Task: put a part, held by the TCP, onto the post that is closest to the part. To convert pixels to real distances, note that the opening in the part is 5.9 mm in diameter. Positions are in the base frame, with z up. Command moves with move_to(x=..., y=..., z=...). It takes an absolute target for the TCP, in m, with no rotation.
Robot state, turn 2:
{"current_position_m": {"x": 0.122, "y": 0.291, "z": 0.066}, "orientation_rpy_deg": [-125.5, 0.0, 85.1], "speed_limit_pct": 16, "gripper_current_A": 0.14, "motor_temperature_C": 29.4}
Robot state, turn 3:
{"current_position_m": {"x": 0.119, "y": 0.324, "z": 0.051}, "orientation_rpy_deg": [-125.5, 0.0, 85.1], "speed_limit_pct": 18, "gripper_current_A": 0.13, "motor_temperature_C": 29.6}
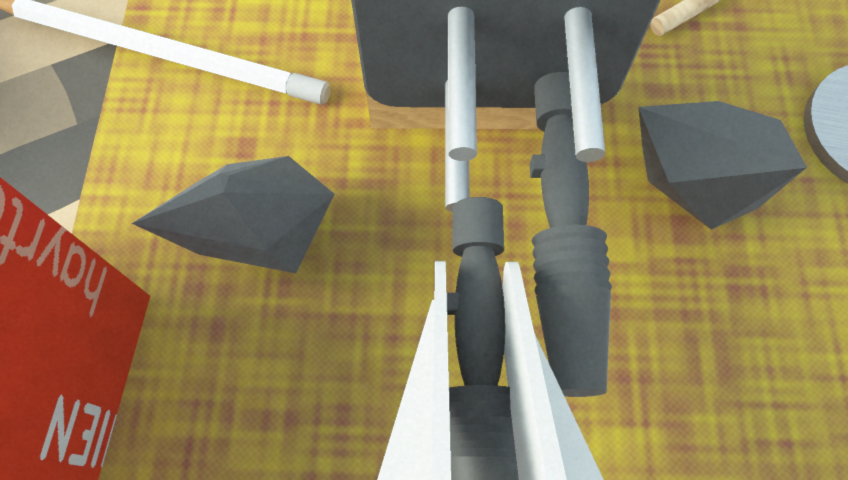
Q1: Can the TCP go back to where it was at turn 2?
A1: move_to(x=0.122, y=0.291, z=0.066)
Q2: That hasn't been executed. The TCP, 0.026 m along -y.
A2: move_to(x=0.119, y=0.298, z=0.051)
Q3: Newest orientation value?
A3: [-125.5, 0.0, 85.1]
